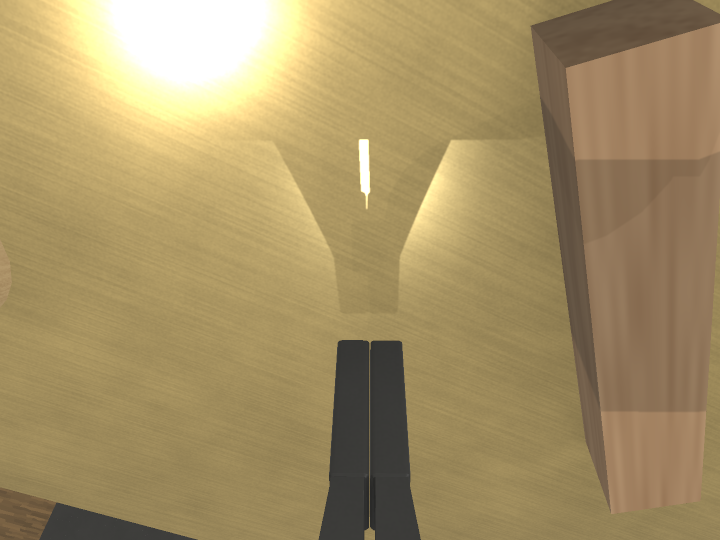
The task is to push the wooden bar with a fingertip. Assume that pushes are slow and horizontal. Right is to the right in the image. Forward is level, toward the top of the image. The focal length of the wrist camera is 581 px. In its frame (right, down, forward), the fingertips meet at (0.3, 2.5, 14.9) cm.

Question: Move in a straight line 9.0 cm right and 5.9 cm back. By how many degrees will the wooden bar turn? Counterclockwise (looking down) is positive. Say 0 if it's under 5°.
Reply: 14
